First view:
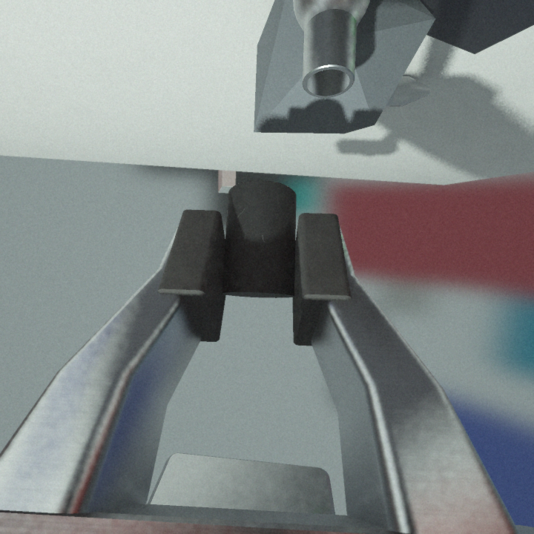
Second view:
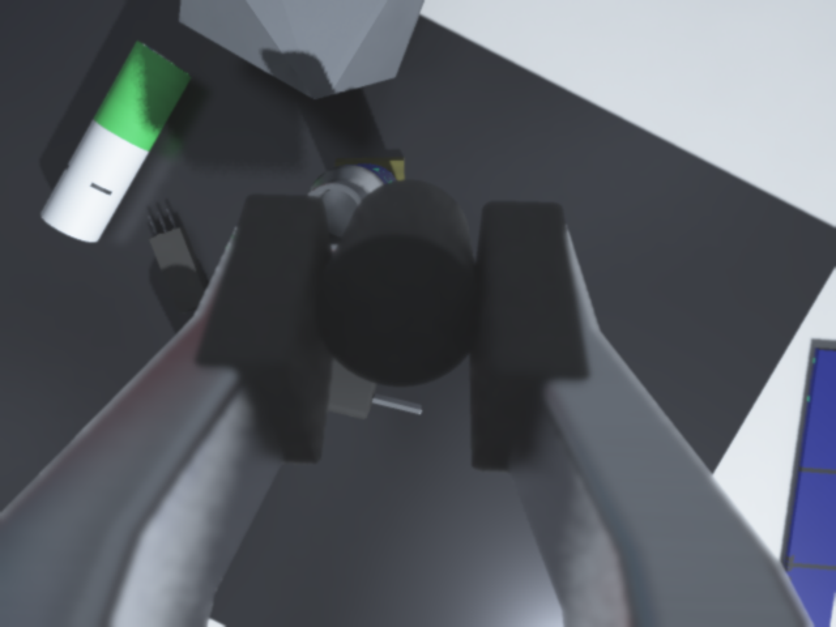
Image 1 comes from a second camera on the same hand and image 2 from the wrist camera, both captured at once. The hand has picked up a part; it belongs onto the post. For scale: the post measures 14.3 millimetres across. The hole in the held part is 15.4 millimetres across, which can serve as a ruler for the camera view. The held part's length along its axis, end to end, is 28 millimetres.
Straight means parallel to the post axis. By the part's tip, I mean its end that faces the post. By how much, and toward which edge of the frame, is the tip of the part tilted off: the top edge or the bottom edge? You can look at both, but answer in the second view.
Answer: 10° toward the top edge
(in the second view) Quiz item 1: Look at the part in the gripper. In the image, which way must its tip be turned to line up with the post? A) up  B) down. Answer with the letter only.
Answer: B
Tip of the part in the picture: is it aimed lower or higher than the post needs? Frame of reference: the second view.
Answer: higher
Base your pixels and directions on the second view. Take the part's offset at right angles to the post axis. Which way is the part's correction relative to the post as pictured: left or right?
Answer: Left
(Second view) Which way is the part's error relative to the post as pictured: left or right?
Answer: Right
